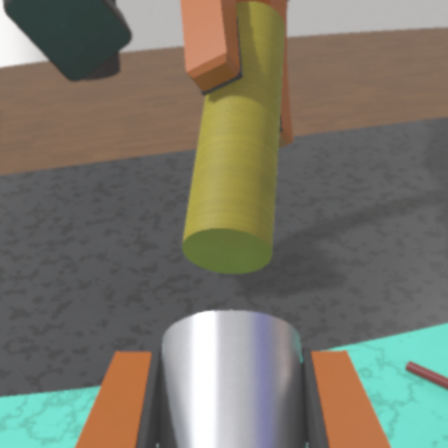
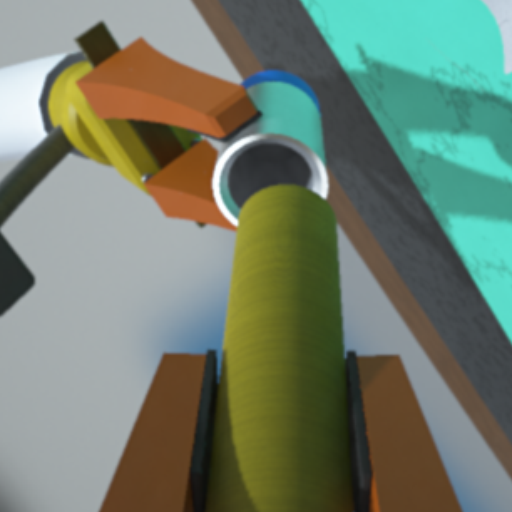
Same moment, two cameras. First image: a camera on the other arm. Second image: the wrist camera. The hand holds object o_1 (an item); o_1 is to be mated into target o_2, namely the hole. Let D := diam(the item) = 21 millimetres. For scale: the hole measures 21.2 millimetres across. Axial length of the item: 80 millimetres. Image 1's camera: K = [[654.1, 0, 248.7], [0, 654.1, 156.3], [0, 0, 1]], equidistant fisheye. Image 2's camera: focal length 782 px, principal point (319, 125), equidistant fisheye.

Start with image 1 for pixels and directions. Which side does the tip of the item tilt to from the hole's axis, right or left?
left
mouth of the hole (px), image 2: (270, 186)
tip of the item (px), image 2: (287, 226)
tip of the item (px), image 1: (226, 252)
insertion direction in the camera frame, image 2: [-0.04, -0.36, 0.93]
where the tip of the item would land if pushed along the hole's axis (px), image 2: (287, 174)
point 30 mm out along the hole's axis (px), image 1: (230, 226)
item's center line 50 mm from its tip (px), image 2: (282, 405)
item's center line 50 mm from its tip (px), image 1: (243, 96)
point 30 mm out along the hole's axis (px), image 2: (267, 248)
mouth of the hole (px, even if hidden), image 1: (231, 343)

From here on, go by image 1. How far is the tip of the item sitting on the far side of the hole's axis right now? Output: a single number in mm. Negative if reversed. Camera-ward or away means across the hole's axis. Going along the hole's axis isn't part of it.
+5.2

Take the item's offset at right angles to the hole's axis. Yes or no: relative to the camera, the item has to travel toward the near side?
Yes
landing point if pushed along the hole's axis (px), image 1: (227, 354)

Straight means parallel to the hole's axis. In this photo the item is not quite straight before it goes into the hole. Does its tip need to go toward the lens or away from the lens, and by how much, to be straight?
Toward the lens, 4°
